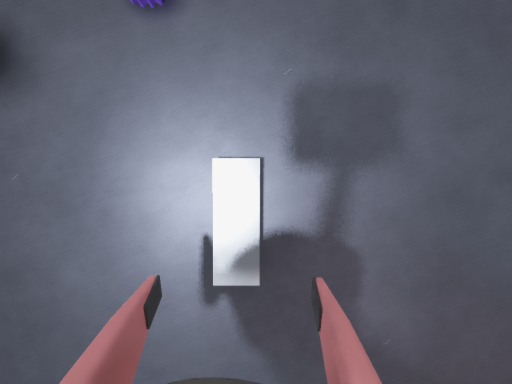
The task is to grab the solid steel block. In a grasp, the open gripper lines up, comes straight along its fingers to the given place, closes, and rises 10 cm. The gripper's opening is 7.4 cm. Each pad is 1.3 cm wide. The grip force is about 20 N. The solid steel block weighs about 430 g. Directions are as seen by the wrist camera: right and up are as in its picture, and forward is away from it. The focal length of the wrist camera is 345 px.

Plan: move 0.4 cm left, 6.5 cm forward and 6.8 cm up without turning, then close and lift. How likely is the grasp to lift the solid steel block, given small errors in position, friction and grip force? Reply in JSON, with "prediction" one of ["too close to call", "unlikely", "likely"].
{"prediction": "too close to call"}
